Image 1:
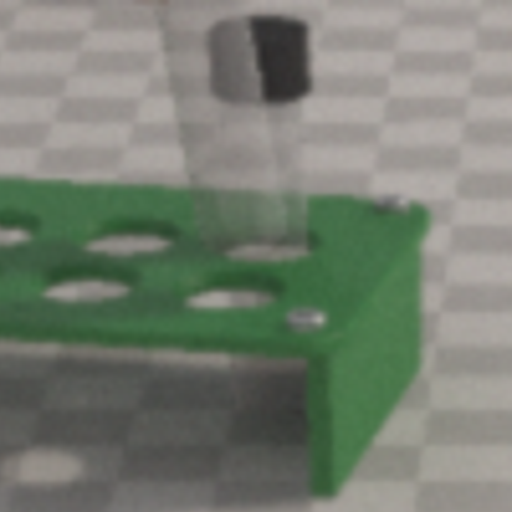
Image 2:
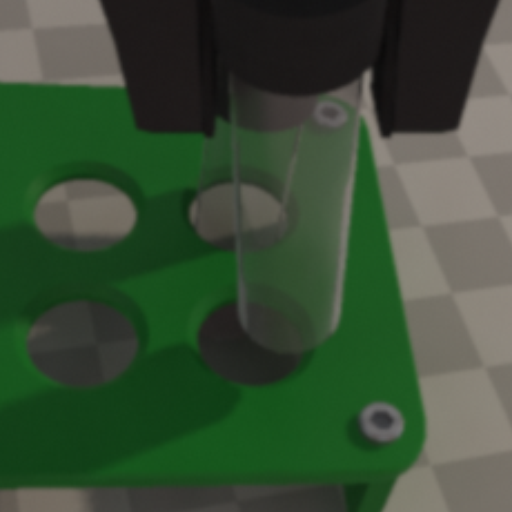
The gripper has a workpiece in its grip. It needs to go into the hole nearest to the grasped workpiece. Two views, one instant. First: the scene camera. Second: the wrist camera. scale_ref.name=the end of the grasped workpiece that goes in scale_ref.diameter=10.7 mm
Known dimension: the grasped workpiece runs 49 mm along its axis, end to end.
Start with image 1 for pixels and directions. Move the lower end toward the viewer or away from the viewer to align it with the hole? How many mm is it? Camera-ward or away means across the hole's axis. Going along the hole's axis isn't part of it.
3.0 mm away

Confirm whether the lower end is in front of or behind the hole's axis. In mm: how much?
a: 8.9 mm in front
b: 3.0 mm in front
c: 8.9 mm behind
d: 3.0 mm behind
b

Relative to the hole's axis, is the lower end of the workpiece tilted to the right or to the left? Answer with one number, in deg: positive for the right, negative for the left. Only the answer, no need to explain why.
9

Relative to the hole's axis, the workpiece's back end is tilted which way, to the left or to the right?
Left

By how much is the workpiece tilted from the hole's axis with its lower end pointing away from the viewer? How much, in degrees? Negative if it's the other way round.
2

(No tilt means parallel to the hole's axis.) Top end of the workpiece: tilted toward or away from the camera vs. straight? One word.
toward

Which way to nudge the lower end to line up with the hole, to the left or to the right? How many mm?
2.2 mm left

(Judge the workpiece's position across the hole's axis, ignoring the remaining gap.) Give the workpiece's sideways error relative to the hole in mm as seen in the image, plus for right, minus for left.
+2.2 mm
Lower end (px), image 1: [245, 240]
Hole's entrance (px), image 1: [229, 289]
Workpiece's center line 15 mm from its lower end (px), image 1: [222, 122]
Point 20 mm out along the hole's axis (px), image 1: [222, 130]
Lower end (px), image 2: [289, 313]
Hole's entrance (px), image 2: [252, 334]
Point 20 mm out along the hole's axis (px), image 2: [275, 218]
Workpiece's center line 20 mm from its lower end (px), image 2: [292, 199]
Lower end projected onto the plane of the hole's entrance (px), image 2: [279, 351]
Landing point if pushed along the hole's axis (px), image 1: [247, 296]

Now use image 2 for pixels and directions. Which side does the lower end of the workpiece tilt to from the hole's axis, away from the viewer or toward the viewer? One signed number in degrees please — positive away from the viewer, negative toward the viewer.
6

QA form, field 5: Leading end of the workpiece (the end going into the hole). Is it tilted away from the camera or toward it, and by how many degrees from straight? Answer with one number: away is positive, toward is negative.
6°
